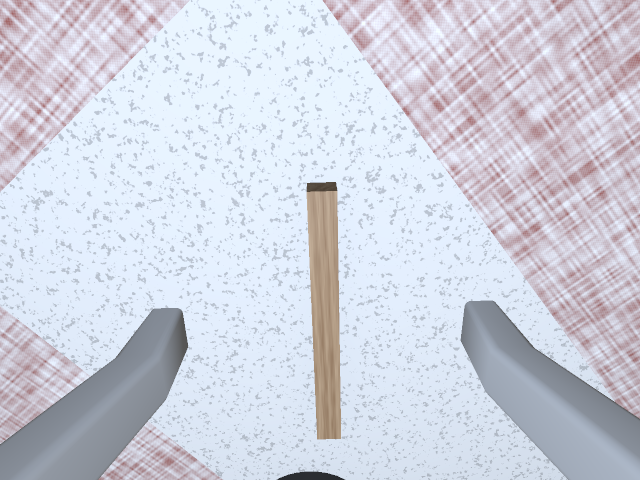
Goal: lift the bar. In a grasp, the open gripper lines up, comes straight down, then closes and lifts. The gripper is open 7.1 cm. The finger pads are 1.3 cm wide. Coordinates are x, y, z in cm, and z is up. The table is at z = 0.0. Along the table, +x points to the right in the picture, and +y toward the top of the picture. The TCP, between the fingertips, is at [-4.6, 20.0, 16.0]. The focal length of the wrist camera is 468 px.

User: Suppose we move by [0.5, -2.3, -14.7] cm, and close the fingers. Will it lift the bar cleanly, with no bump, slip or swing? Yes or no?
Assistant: Yes

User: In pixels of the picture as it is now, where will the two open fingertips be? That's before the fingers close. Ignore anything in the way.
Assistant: [266, 214] and [392, 211]

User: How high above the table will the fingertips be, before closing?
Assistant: 1.3 cm

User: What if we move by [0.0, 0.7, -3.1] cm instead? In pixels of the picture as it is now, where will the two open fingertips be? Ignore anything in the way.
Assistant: [208, 252] and [437, 247]

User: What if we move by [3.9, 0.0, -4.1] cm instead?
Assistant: [332, 258] and [542, 253]
